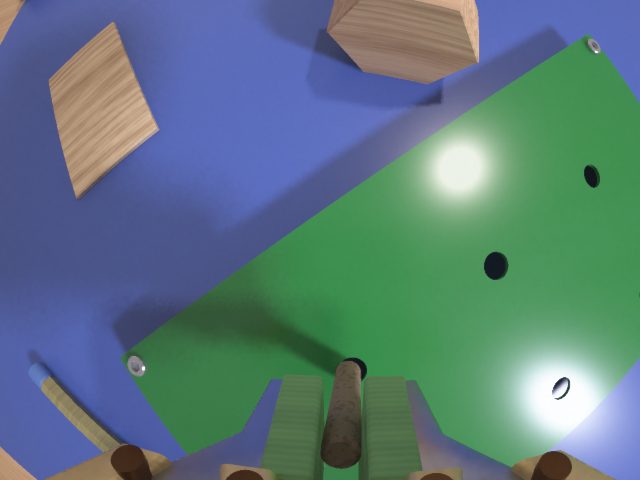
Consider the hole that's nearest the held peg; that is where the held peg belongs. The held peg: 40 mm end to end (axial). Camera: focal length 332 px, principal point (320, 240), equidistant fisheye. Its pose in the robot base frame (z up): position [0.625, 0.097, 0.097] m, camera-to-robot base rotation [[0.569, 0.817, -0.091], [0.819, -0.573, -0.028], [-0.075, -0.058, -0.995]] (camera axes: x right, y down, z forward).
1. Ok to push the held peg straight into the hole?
No. Swing the held peg's tail end 2.0 deg right, pivoting on its tip. Shift the held peg 1.1 mm right. Then slide it straight in.
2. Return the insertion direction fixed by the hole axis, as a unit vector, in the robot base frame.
[0.00, 0.00, -1.00]
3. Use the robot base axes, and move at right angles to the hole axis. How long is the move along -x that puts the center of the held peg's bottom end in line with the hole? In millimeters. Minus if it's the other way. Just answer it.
-0.6
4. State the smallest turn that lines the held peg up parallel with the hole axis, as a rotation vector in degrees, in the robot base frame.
[-2, 1, 0]
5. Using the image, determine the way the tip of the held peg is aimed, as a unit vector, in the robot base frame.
[0.02, 0.03, -1.00]
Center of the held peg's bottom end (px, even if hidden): (348, 371)
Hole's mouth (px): (352, 371)
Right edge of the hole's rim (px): (367, 370)
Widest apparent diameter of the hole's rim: 29 px
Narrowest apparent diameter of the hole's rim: 27 px
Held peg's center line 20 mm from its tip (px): (345, 402)
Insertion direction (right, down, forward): [0.08, 0.06, 1.00]
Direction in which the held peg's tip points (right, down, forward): [0.11, 0.05, 0.99]
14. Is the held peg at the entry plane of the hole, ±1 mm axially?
Yes
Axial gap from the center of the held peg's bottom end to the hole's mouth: 0.2 mm
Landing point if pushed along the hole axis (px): (348, 371)
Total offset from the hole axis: 1.1 mm
